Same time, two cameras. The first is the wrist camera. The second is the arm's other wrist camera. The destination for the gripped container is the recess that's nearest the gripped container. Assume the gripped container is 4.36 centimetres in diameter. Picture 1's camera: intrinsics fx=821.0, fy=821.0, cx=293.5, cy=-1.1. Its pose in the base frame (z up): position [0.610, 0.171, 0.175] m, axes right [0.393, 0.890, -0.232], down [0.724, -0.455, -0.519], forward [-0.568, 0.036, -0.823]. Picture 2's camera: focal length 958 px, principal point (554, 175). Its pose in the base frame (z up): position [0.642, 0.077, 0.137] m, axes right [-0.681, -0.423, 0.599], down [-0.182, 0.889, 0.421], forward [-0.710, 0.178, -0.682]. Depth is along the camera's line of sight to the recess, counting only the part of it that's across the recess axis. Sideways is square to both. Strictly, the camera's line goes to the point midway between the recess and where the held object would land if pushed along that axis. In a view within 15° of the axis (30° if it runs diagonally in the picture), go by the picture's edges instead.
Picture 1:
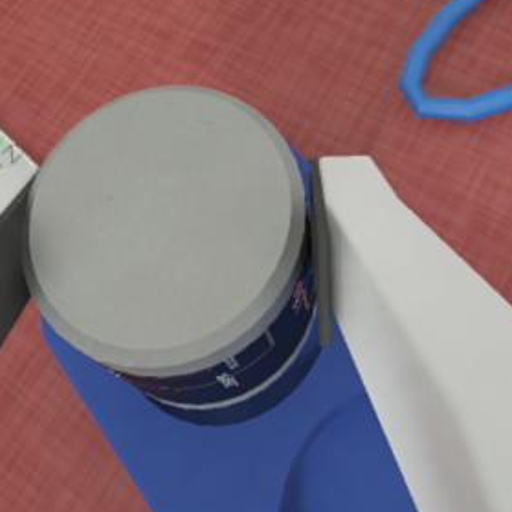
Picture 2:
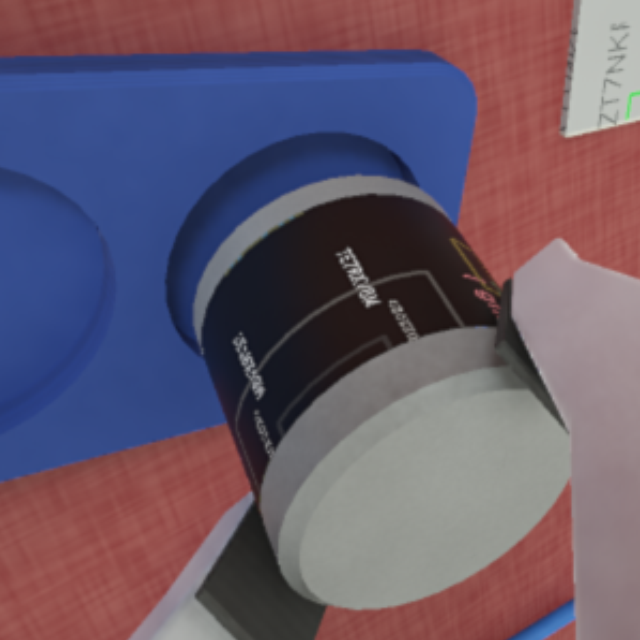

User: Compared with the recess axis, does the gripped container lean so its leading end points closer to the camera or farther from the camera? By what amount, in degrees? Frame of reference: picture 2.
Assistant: 3° closer
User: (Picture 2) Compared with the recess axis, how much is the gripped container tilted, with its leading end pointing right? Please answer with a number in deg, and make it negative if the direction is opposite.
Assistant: 9
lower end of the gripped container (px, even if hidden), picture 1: (209, 288)
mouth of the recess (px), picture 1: (221, 299)
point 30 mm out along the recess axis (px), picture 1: (169, 262)
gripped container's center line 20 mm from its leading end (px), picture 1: (191, 259)
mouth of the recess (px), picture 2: (306, 258)
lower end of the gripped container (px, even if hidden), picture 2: (329, 280)
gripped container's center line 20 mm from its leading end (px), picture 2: (373, 363)
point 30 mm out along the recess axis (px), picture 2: (392, 356)
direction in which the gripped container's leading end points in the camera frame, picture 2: [-0.49, -0.54, 0.68]
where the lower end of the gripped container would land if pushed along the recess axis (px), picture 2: (310, 259)
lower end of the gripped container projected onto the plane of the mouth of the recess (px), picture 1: (220, 296)
